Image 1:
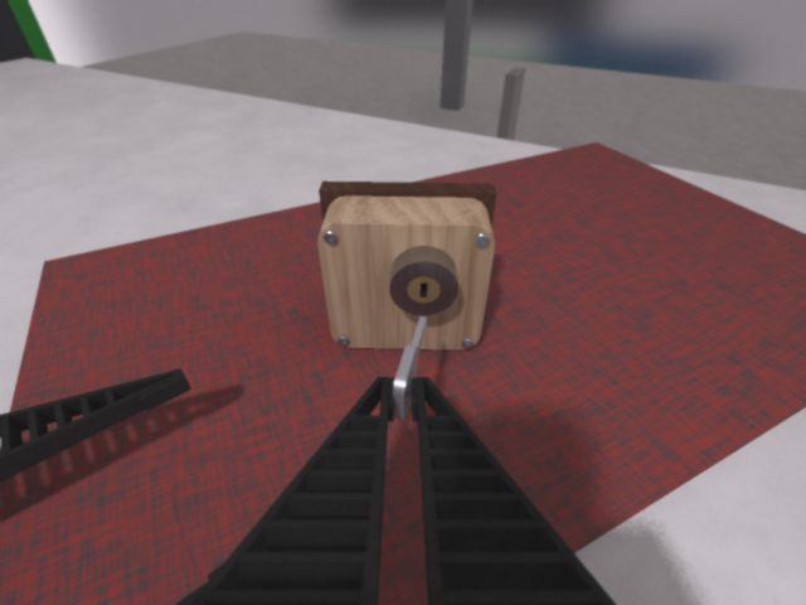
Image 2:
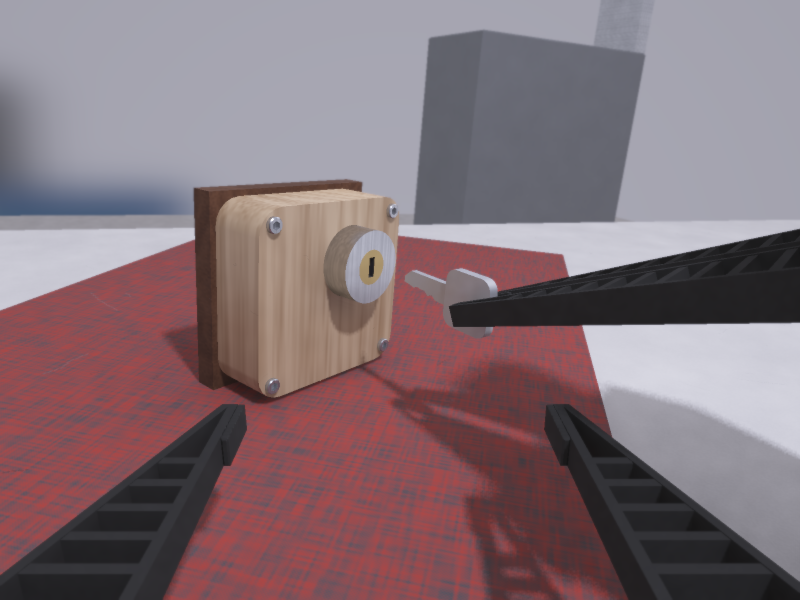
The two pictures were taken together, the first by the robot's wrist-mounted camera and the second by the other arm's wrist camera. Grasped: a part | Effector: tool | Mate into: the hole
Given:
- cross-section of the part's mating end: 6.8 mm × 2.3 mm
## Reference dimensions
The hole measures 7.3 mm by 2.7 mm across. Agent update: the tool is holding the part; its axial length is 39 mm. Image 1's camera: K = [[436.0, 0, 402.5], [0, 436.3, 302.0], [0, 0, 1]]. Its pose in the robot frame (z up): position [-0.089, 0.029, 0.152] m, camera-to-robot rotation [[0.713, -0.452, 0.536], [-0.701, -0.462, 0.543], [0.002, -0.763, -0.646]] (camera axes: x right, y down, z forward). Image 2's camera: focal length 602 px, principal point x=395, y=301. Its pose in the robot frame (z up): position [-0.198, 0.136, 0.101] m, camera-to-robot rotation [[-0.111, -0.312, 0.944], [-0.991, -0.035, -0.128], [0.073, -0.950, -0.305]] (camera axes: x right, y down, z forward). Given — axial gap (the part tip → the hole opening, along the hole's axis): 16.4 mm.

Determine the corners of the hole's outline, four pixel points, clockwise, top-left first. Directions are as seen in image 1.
x=420, y=282, x=427, y=282, x=426, y=297, x=420, y=297

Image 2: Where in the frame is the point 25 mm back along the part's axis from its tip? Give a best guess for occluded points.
x=458, y=298

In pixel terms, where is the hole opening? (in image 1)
x=423, y=290

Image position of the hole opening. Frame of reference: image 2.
x=371, y=267

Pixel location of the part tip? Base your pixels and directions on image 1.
x=424, y=318

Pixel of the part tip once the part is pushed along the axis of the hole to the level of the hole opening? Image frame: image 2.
x=371, y=267

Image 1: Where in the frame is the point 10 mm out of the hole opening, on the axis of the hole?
x=424, y=307

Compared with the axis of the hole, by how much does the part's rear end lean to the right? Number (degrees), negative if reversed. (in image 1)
-11.6

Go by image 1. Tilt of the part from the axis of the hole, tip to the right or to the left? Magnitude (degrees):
Right, 11.6°

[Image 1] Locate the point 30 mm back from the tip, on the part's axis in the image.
x=405, y=383

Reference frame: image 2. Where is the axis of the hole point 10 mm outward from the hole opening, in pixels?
x=393, y=273

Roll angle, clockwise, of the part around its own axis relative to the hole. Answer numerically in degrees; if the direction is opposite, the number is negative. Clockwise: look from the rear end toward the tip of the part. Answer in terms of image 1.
-0.1

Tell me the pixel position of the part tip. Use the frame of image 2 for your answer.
x=407, y=277

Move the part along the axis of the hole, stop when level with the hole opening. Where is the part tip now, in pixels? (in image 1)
x=424, y=290
